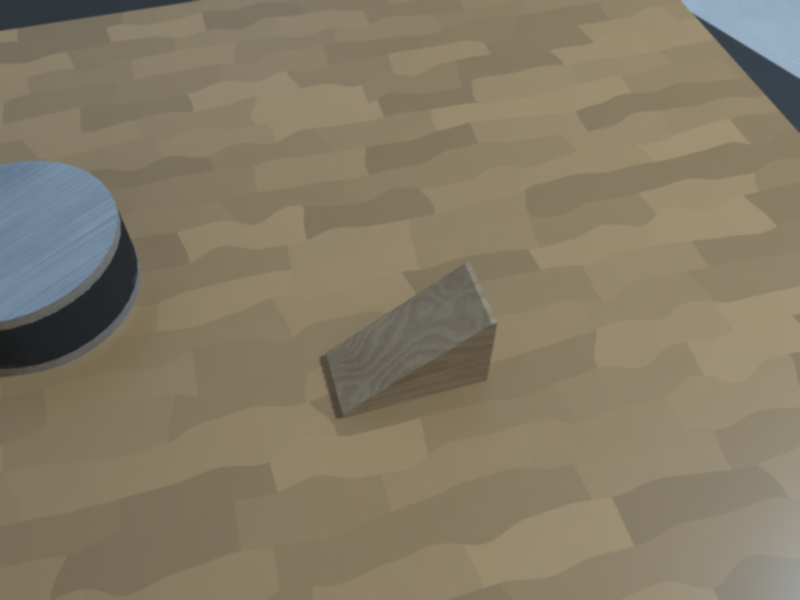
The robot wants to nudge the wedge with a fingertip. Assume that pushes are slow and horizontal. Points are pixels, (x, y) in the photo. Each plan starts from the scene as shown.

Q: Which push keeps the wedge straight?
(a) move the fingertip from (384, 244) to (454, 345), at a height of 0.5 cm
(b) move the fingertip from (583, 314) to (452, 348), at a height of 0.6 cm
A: (b)

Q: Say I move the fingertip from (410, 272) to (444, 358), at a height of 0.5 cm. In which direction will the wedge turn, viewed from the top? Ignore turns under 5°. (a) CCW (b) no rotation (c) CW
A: c

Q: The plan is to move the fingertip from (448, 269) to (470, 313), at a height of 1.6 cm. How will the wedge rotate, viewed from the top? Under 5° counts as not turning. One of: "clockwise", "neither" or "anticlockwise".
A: clockwise
